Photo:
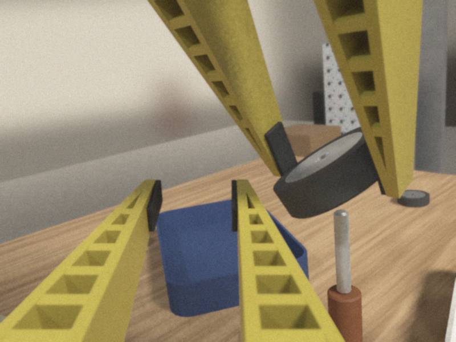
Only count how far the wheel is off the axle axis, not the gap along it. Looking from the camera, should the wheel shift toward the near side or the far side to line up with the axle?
Far side
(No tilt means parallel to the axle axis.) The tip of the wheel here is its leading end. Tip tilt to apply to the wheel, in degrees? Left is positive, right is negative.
+29°
